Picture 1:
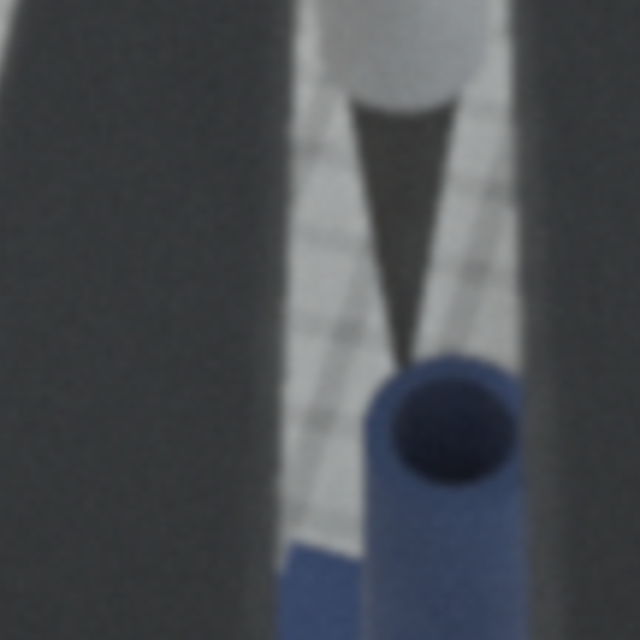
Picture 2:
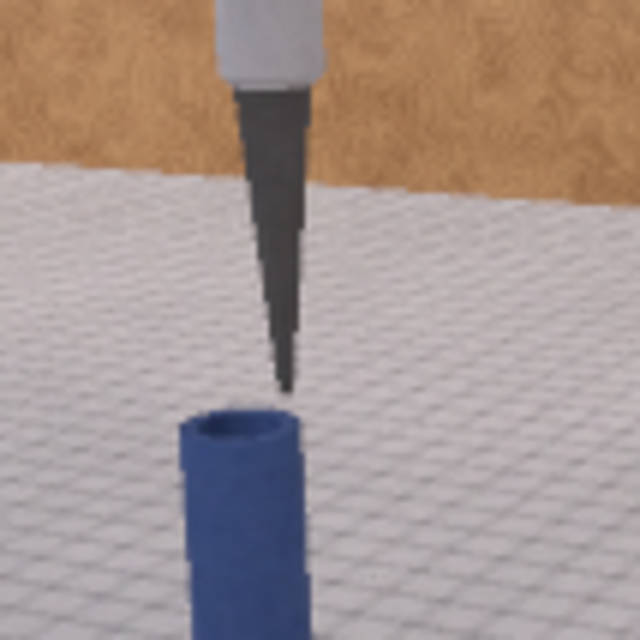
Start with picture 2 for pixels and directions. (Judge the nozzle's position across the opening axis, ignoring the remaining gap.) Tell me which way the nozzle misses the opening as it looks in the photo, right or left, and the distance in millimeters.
Right, 4.1 millimeters
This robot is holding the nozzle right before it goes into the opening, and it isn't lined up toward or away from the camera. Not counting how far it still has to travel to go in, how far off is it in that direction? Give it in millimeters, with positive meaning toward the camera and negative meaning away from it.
-1.7 mm
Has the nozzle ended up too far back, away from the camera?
Yes
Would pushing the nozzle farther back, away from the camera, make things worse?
Yes
